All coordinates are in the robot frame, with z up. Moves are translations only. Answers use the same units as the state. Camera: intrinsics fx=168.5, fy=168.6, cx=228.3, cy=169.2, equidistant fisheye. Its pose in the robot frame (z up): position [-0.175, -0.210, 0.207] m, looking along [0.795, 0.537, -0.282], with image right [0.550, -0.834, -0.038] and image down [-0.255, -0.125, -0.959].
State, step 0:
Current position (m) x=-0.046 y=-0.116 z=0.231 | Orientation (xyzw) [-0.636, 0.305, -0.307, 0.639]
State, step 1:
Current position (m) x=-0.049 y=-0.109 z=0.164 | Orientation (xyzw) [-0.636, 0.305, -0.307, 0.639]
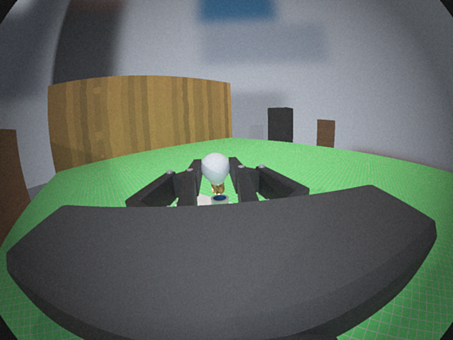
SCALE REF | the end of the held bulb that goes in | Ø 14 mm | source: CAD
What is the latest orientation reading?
[-0.636, 0.305, -0.307, 0.639]
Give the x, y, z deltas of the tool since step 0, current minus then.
x=-0.003 y=0.007 z=-0.067
